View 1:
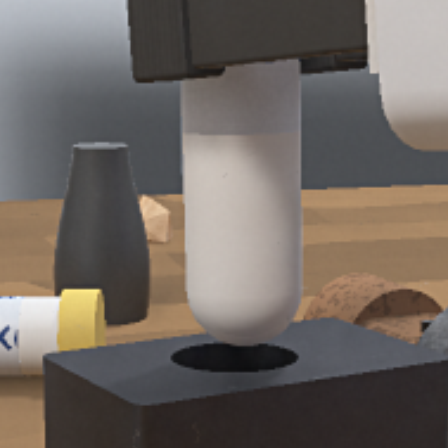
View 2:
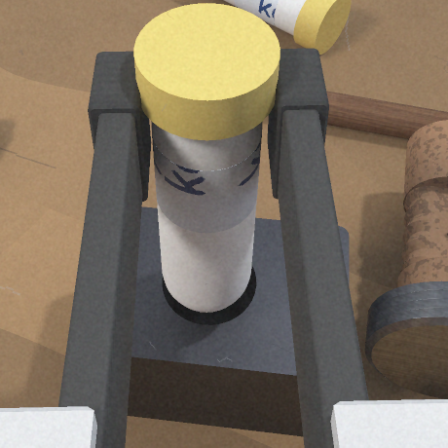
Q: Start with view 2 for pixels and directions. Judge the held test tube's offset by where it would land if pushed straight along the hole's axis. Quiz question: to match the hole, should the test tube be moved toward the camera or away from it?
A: Away from it
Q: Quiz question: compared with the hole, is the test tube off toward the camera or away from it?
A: Toward it
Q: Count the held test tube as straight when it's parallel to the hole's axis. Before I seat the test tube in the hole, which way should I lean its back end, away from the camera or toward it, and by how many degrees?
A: Toward the camera, by 2 degrees.
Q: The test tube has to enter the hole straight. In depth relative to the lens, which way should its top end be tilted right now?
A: Toward the lens
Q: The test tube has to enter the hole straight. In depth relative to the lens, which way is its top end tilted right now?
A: Away from the lens
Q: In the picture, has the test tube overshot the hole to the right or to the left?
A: It has overshot to the left.
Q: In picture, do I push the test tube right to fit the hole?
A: Yes
